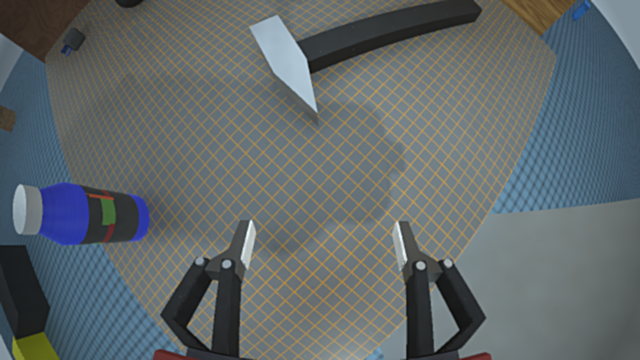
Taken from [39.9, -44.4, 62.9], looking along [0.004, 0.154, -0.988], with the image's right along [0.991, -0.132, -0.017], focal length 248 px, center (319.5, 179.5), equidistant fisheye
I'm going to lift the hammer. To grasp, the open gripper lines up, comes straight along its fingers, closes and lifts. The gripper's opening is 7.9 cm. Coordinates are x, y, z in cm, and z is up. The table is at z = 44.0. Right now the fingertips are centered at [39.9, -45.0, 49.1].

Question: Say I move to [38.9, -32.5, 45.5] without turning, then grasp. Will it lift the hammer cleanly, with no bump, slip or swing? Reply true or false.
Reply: true

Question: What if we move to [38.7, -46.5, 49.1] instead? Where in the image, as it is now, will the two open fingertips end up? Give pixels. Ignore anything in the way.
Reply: [238, 255] and [376, 258]

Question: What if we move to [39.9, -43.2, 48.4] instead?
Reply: [254, 196] and [385, 197]

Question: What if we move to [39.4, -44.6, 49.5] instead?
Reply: [243, 220] and [386, 222]

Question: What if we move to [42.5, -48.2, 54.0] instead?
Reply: [299, 308] and [487, 291]
